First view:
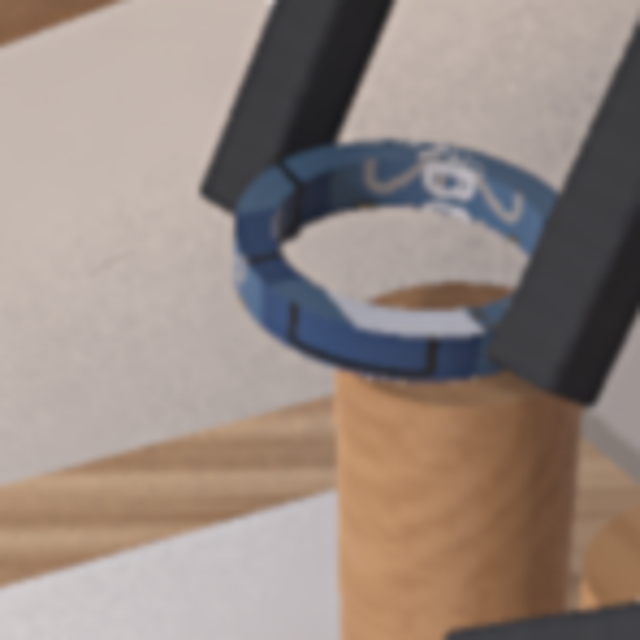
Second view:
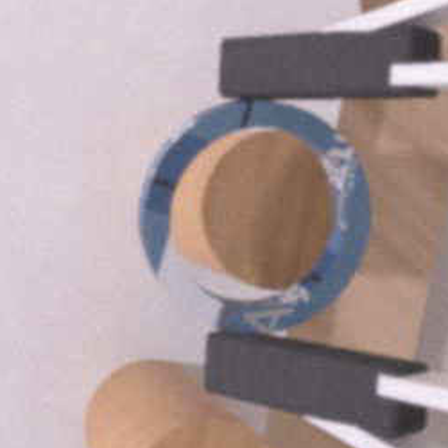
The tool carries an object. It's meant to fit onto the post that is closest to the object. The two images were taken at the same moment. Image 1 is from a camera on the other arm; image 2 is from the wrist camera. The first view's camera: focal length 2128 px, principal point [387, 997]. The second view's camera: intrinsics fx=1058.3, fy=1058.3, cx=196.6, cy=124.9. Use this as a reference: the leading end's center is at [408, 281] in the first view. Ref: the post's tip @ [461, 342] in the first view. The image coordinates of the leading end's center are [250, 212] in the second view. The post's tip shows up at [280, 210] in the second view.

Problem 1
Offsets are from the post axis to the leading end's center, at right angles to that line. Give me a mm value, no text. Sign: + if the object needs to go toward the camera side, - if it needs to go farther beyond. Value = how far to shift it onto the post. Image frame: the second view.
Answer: -6.5

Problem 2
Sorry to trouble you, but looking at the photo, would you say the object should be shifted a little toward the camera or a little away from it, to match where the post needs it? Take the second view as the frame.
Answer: away

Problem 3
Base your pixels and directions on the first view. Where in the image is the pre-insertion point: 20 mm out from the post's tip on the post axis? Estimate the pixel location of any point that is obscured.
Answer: [469, 115]

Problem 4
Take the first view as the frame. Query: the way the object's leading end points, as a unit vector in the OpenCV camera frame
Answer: [-0.07, 0.63, 0.77]

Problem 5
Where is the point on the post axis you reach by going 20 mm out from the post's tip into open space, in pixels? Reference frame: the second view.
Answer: [331, 218]

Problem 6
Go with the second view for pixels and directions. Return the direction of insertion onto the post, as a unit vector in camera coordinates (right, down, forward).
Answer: [-0.23, 0.03, 0.97]

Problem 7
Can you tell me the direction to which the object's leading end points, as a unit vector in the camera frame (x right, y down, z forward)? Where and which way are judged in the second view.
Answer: [-0.22, -0.08, 0.97]

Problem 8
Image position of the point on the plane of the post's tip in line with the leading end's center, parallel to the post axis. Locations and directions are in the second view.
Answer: [234, 210]

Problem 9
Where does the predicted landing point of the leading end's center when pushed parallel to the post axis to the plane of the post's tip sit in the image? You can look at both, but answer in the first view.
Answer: [407, 367]

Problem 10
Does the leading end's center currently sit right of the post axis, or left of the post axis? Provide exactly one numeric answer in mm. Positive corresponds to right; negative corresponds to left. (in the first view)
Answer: -4.7

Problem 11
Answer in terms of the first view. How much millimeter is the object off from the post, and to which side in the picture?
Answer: 4.7 mm to the left
